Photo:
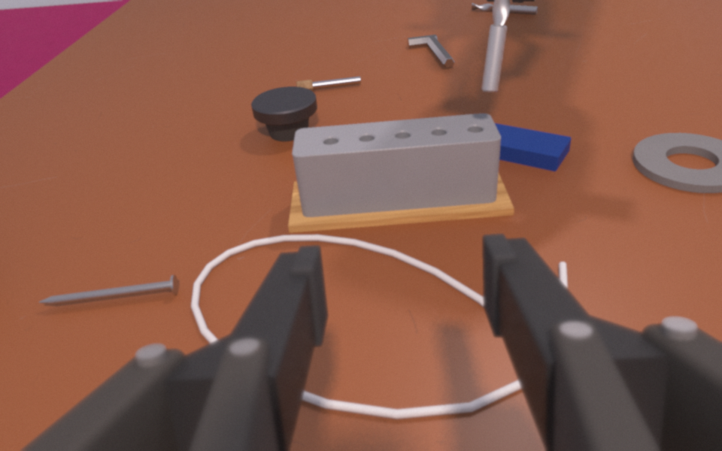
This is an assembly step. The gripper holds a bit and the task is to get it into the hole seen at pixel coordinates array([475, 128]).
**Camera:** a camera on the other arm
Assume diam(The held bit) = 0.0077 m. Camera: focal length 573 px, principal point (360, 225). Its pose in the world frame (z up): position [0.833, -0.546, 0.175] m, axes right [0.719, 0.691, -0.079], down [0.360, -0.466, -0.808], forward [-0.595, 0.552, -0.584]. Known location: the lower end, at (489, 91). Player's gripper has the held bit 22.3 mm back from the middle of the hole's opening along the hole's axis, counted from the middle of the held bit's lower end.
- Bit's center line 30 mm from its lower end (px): (498, 24)
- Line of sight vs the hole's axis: 63 deg
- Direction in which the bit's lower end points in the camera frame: [-0.07, 0.95, 0.31]
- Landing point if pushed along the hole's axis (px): (487, 134)
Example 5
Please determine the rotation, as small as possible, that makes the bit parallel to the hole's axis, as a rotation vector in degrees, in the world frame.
[19, 6, 0]
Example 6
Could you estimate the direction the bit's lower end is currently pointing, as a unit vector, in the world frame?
[0.10, -0.32, -0.94]
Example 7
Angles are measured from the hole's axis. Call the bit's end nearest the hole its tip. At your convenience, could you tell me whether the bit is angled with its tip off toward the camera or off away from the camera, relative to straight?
Toward
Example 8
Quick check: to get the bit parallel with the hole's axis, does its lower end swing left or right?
Right
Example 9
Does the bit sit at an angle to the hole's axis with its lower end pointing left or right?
Left
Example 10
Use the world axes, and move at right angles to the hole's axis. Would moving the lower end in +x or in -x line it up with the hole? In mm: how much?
-x, 8.2 mm
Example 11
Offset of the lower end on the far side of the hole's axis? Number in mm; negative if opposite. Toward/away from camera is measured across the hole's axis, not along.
-6.0
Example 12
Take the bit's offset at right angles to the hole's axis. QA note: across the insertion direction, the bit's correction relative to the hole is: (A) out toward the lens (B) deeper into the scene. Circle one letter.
B
